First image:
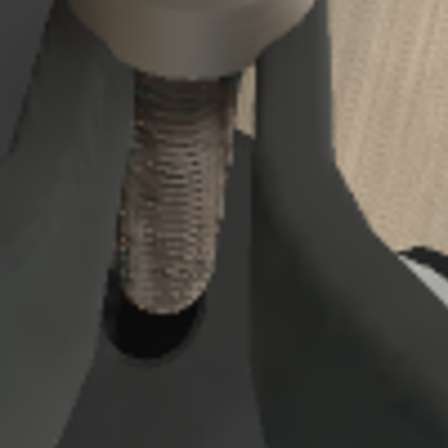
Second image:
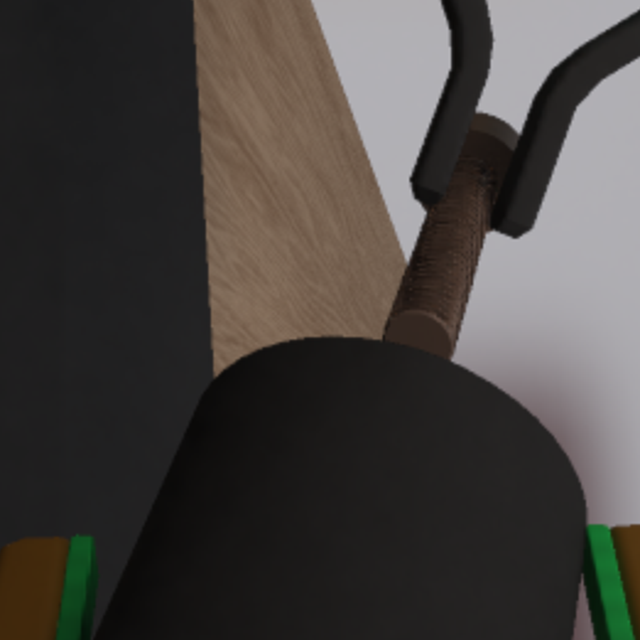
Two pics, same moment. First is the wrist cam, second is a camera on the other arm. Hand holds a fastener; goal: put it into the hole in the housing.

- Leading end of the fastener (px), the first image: (164, 259)
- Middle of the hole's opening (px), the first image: (148, 298)
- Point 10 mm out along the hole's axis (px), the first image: (143, 288)
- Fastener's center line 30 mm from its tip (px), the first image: (181, 68)
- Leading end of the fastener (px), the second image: (417, 344)
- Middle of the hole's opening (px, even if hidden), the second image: (356, 486)
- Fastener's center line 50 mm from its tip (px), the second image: (475, 164)
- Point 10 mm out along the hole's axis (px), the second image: (381, 406)
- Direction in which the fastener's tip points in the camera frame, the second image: [-0.22, 0.26, -0.94]
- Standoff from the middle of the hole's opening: 2.09 cm
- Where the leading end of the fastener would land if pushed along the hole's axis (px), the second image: (371, 502)
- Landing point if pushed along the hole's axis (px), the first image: (170, 282)

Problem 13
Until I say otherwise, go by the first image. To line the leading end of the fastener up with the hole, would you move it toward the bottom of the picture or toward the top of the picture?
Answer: Down

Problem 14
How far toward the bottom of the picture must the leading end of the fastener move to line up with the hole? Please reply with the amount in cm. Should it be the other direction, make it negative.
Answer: 0.12

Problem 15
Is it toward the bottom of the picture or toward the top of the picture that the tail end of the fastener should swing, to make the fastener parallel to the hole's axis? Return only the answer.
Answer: Down

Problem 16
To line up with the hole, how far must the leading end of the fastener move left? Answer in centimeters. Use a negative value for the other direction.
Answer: 0.20
